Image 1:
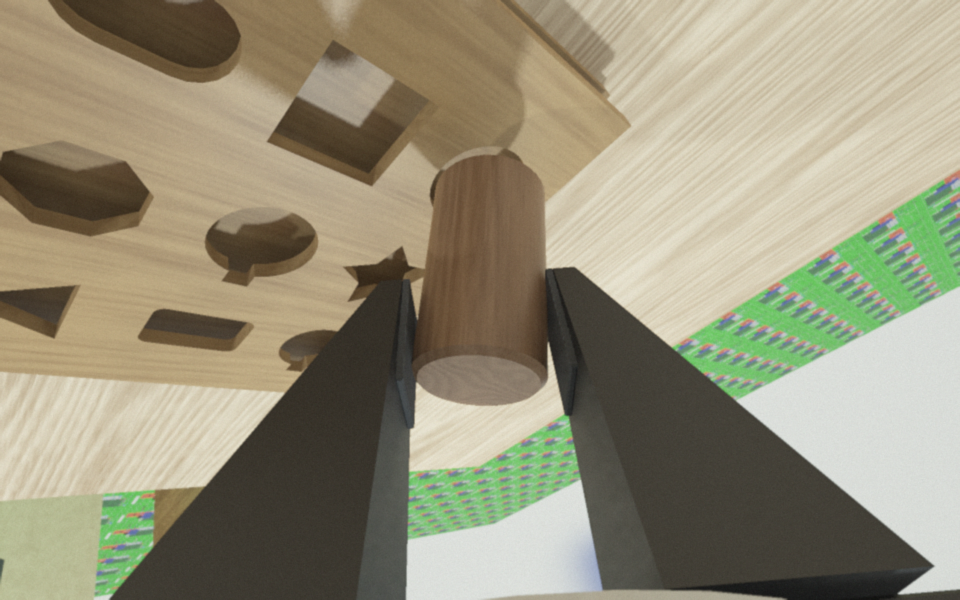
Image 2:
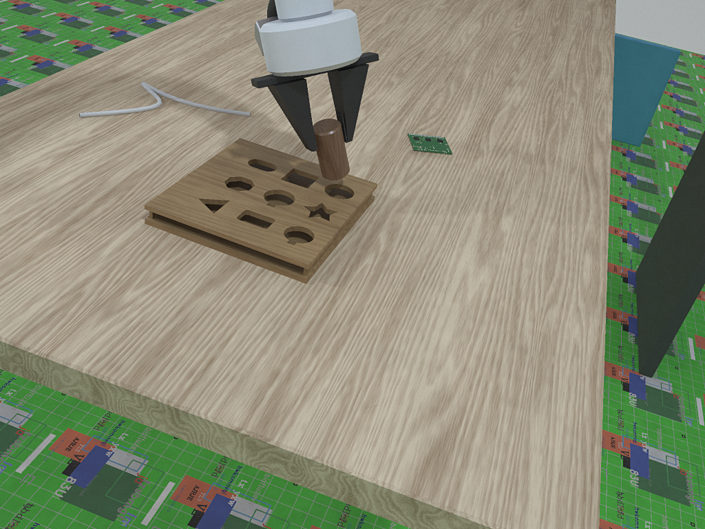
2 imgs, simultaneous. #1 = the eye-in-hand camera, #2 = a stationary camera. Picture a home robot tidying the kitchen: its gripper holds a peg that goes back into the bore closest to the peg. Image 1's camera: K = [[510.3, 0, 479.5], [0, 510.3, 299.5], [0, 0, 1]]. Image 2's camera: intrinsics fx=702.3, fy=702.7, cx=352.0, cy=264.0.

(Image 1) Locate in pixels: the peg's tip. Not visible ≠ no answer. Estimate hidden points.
[490, 193]

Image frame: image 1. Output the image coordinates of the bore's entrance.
[478, 187]

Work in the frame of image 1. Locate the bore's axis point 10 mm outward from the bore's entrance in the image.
[489, 213]

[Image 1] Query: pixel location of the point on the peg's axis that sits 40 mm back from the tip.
[481, 340]

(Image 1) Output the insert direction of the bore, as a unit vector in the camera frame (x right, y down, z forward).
[-0.29, -0.81, 0.51]

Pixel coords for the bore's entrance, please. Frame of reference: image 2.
[339, 191]

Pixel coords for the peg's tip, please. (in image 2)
[336, 172]

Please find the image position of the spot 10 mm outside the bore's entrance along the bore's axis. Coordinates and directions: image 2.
[341, 181]

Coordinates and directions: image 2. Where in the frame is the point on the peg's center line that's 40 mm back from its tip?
[327, 134]

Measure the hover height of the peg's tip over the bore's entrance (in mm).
13 mm

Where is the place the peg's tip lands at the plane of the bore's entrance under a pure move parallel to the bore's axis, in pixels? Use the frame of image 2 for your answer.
[333, 185]

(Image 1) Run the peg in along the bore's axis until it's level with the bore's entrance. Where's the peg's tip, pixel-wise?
[474, 156]

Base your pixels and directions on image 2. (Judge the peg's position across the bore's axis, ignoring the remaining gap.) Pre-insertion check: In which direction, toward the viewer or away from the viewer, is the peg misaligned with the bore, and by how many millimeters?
Away from the viewer, 9 mm

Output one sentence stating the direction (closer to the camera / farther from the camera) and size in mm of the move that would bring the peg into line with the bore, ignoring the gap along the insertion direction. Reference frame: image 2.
Move it 9 mm closer to the camera.

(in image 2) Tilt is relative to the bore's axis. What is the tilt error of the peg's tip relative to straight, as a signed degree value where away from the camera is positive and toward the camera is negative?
+9°

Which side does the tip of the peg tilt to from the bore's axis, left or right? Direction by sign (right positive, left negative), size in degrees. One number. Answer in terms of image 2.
18

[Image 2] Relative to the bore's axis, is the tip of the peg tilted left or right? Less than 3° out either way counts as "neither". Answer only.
Right
